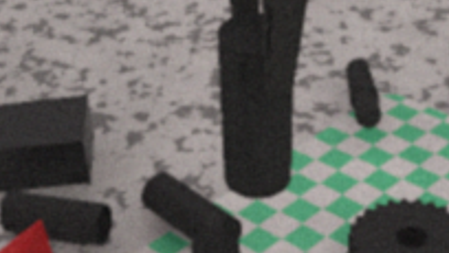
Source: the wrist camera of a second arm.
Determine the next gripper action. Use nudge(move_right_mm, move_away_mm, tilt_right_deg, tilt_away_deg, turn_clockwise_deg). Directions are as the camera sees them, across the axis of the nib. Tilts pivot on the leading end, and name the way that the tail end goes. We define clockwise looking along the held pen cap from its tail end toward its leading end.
nudge(-14.1, -11.7, -2, 7, 0)
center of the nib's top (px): (212, 220)
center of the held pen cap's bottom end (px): (257, 176)
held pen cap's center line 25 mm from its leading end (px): (256, 110)
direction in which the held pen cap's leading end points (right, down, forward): [0.01, 0.72, 0.70]
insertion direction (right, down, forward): [0.04, 0.79, 0.61]
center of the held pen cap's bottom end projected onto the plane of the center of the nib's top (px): (258, 192)
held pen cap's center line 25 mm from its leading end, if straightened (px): (253, 104)
